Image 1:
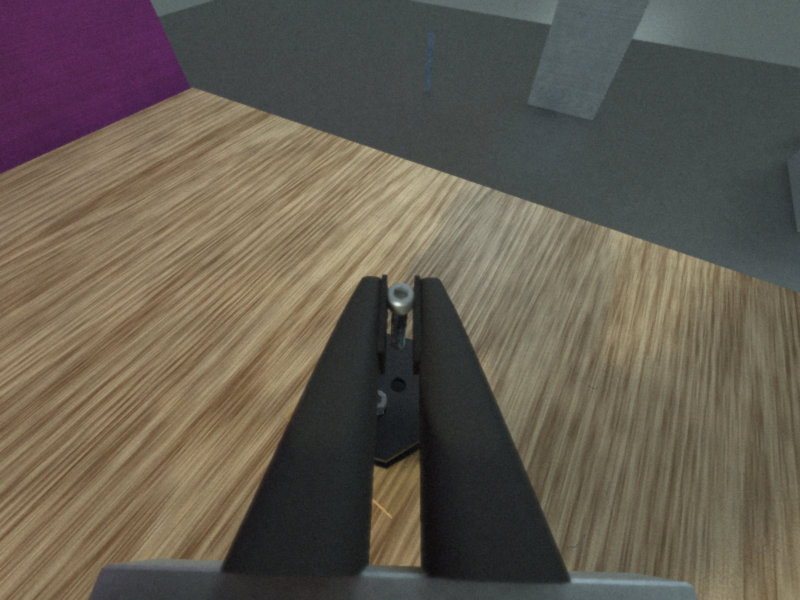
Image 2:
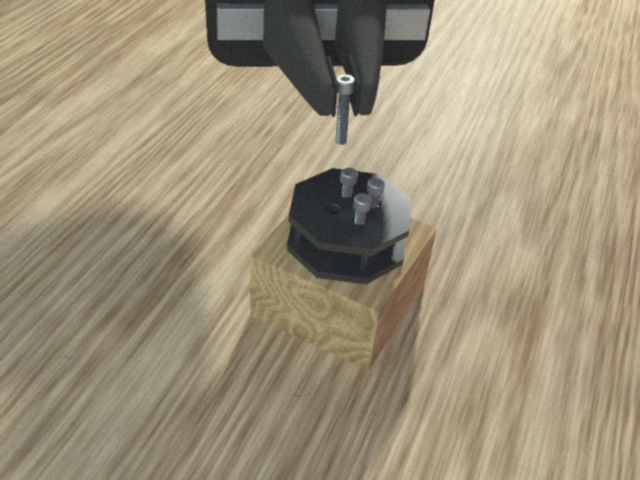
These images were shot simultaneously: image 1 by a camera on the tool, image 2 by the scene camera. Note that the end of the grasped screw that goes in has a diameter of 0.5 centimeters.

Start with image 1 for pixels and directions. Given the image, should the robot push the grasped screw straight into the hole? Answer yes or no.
Yes. It's lined up and straight, so slide it straight in.

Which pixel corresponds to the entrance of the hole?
[397, 384]

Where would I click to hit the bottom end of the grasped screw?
[397, 344]

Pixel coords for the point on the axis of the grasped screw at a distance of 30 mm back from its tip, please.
[400, 293]

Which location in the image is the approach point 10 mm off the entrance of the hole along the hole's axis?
[398, 375]

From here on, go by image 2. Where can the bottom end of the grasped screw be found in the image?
[341, 142]

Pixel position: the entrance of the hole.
[333, 209]

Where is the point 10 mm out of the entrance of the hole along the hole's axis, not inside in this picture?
[335, 191]

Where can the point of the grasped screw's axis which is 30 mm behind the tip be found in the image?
[345, 79]

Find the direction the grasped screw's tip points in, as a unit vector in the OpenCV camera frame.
[-0.04, 0.75, 0.66]

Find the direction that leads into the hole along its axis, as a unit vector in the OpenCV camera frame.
[-0.07, 0.73, 0.68]

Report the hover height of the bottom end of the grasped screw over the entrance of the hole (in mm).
36.8 mm

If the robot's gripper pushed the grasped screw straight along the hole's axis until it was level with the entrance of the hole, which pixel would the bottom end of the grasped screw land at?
[334, 209]

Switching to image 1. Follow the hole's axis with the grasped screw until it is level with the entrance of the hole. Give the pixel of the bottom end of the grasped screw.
[397, 384]
